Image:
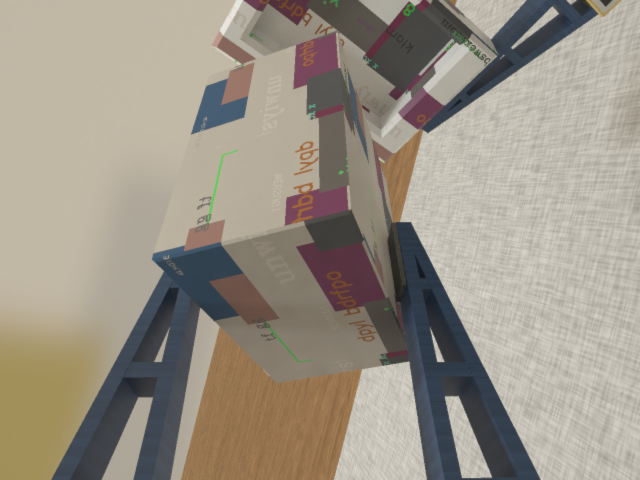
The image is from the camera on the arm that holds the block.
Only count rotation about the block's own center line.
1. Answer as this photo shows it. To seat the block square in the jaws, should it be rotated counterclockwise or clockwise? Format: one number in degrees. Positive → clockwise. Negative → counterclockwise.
21

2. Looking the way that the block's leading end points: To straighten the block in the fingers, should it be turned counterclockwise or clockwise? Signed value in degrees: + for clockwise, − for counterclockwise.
21

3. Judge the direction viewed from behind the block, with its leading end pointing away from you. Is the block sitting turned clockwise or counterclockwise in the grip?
Counterclockwise
